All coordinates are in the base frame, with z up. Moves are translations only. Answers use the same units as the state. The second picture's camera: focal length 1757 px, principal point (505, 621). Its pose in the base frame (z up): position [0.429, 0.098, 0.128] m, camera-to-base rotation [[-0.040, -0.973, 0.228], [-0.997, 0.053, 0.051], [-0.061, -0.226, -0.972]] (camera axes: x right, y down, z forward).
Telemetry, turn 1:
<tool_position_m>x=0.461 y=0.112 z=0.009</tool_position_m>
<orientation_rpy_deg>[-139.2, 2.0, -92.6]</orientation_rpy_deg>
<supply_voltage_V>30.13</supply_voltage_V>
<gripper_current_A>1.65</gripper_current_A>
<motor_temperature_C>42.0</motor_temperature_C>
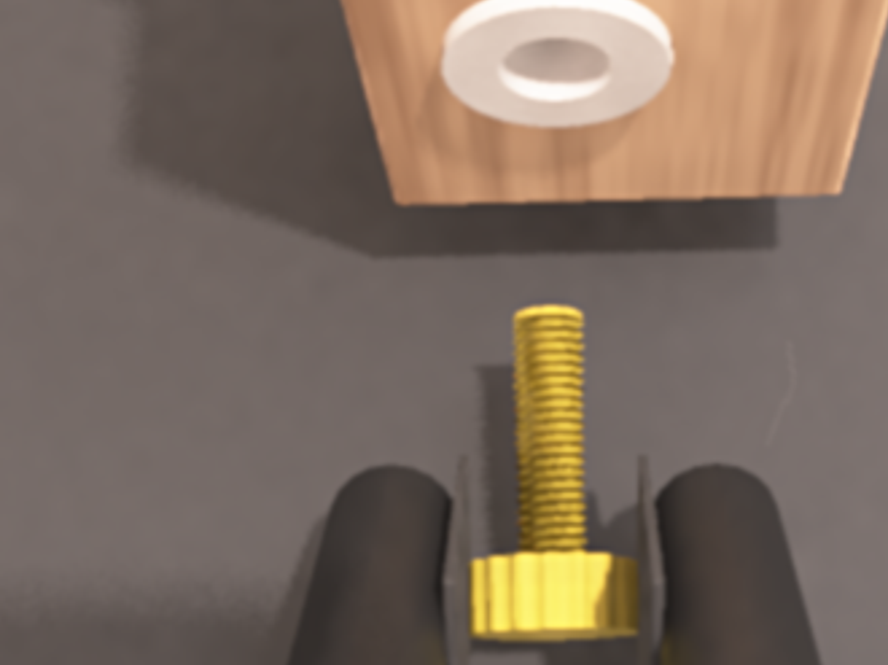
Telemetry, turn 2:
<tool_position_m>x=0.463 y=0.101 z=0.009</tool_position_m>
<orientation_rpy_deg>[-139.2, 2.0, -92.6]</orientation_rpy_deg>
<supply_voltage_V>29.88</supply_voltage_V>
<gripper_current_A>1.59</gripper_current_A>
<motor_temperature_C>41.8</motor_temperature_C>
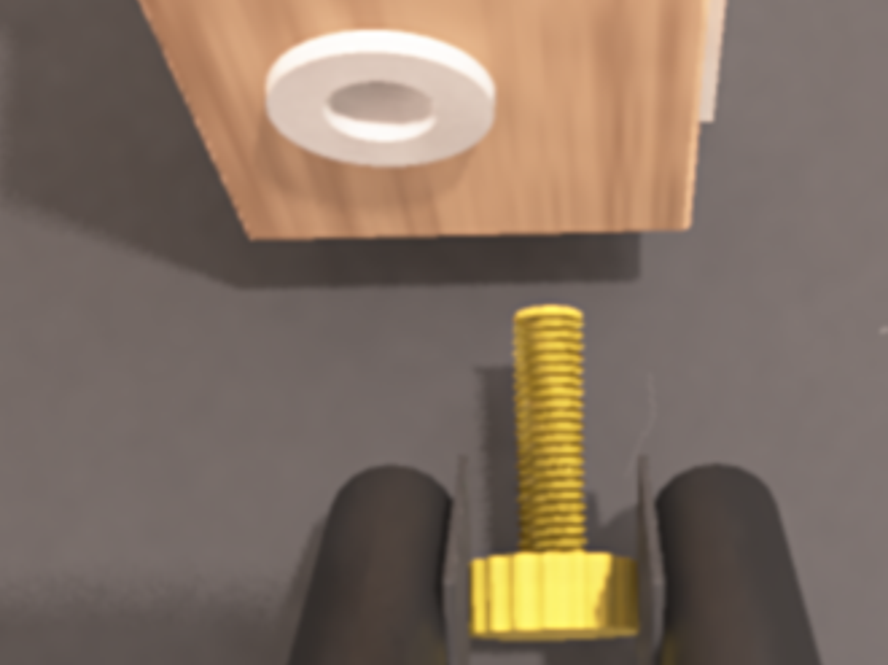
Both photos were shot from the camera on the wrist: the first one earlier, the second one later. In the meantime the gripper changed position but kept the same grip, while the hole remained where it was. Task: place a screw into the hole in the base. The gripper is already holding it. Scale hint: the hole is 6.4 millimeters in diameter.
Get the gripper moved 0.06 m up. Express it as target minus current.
x=0.000 y=0.000 z=0.060
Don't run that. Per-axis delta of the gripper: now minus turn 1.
x=0.002 y=-0.011 z=0.000
